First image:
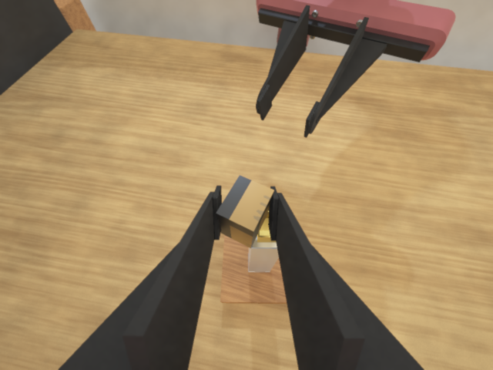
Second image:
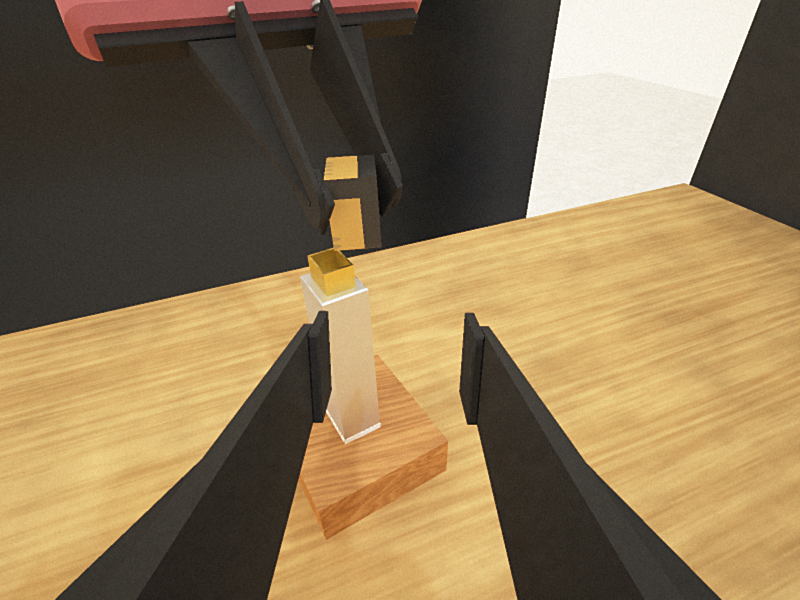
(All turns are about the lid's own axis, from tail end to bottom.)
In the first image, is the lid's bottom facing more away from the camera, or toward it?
Away
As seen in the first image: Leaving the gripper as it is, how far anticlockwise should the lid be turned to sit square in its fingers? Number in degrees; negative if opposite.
26
